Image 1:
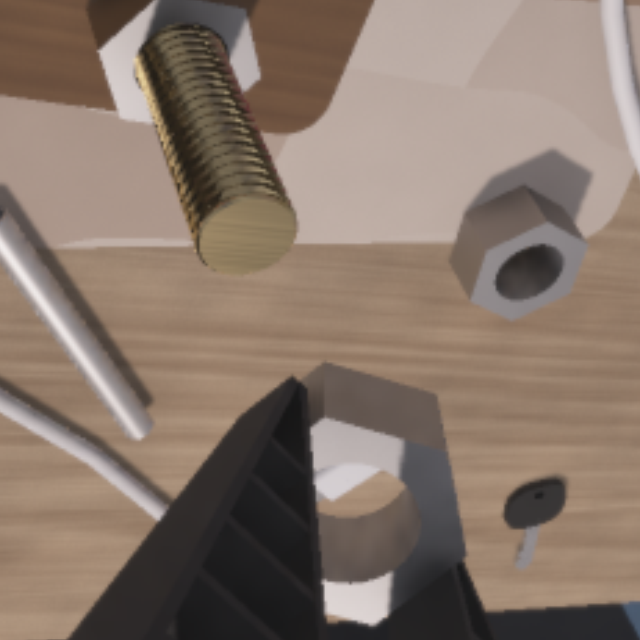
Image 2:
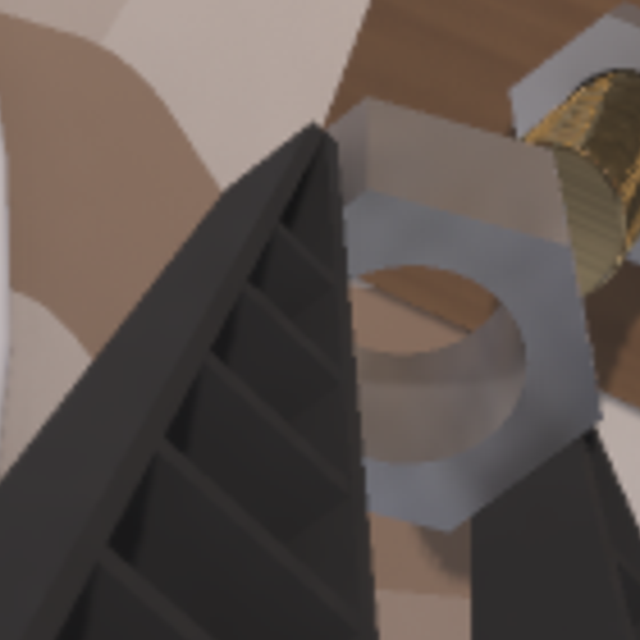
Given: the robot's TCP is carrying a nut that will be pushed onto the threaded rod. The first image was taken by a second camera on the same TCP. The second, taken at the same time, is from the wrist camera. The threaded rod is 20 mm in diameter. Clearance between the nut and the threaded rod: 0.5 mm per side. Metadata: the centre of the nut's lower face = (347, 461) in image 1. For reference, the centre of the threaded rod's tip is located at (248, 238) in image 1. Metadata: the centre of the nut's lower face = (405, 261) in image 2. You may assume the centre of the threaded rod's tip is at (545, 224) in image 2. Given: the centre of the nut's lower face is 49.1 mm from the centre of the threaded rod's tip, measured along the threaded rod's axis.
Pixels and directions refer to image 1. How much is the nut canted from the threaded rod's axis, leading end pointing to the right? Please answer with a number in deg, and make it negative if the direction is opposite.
11
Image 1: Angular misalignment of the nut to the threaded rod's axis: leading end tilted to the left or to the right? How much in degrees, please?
right, 11 deg
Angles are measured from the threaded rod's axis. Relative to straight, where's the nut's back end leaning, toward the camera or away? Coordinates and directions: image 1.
It's leaning toward the camera.
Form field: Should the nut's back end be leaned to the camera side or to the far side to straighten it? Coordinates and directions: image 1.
The back end should be leaned 23° to the far side.
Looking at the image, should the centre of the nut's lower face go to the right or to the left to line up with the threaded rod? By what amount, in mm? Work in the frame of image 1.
left, 2.1 mm
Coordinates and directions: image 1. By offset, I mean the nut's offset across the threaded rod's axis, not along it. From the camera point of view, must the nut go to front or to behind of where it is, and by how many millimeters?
To front, 7.2 mm
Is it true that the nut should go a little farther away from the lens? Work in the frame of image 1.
No
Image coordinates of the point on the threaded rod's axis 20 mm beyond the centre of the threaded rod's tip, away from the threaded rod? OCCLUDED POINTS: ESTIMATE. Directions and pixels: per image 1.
(276, 312)
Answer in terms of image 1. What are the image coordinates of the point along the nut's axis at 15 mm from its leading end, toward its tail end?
(349, 516)
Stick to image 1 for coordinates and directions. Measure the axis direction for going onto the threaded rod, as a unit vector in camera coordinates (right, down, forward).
[-0.32, -0.61, 0.72]
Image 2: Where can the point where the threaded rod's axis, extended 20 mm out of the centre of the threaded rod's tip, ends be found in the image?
(509, 262)
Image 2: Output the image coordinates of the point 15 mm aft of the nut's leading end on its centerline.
(409, 353)
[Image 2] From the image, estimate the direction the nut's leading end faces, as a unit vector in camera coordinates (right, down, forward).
[-0.04, -0.35, 0.93]
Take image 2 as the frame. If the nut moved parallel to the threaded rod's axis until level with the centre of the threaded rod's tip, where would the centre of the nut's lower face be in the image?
(514, 168)
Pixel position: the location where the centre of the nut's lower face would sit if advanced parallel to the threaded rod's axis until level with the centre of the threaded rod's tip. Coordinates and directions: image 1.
(268, 259)
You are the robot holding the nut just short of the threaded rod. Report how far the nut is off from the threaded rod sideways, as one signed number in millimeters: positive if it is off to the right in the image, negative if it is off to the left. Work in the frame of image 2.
-3.8 mm
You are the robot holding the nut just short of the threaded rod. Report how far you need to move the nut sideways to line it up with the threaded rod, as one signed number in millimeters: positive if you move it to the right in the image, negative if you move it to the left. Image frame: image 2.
+3.8 mm
